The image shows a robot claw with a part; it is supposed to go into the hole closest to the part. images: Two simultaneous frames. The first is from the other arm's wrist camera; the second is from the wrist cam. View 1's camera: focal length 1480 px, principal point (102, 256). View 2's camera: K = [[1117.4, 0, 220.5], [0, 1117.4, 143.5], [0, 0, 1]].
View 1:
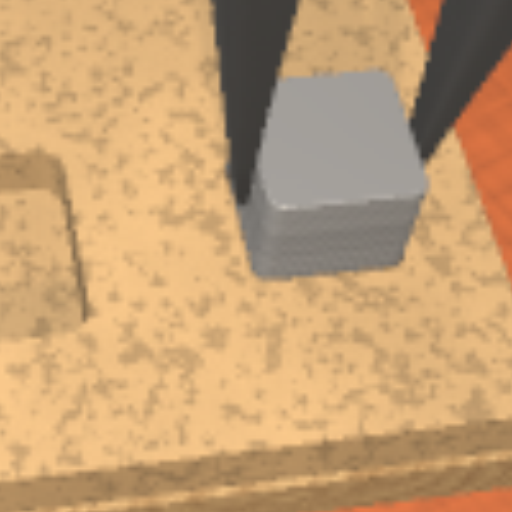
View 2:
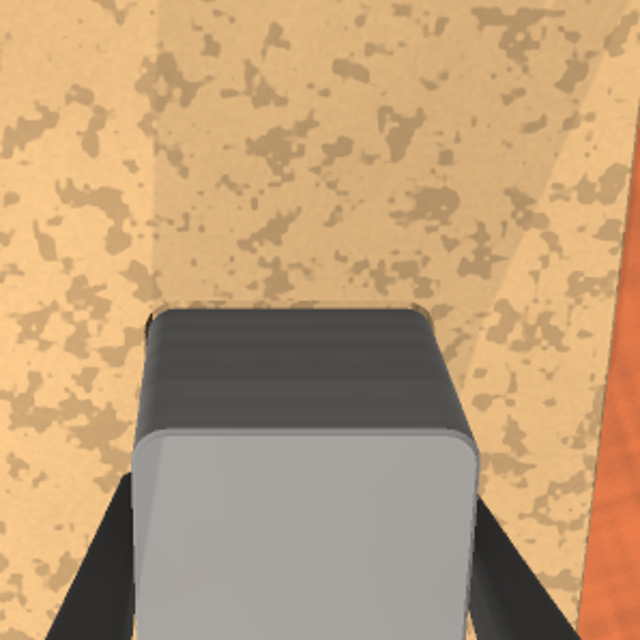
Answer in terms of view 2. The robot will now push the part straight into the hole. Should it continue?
Yes. It's lined up and straight, so slide it straight in.
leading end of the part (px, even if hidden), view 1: (312, 211)
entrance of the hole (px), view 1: (312, 211)
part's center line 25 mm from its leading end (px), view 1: (332, 137)
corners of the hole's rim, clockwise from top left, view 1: (220, 157), (367, 142), (408, 267), (252, 284)
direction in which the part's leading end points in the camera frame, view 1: [-0.04, 0.56, 0.83]
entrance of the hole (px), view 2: (287, 428)
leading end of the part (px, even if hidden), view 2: (287, 430)
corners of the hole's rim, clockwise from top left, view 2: (143, 300), (437, 300), (420, 547), (149, 547)
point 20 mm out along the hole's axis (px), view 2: (299, 538)
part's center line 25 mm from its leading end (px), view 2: (302, 574)
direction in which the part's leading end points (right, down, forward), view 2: [0.00, -0.31, 0.95]
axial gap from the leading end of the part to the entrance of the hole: 0.2 mm
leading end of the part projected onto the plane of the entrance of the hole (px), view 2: (287, 429)
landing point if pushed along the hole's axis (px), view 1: (312, 211)
